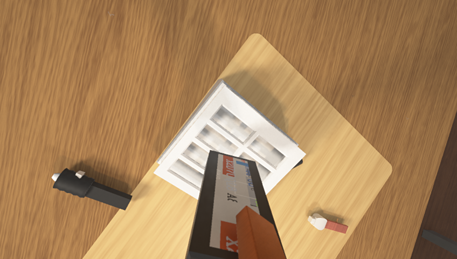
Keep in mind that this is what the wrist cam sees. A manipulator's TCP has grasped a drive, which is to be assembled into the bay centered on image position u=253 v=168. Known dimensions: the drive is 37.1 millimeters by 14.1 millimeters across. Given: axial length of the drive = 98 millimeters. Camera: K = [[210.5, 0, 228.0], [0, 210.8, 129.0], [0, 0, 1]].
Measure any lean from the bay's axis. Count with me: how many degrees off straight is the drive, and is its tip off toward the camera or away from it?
6 degrees, away from the camera.
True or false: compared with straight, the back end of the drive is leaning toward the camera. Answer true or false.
true
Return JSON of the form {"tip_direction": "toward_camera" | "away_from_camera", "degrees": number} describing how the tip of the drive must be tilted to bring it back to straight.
{"tip_direction": "toward_camera", "degrees": 6}
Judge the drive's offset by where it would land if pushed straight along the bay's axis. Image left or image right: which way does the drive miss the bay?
Image left
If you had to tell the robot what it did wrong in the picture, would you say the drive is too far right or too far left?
I'd say it's too far left.
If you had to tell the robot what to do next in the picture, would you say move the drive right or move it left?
I'd say move it right.
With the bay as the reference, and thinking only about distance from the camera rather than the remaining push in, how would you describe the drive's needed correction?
Further from the camera
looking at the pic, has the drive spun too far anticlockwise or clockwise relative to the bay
anticlockwise
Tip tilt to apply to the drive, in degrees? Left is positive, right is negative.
+4°
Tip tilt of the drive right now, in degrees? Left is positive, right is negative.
-4°
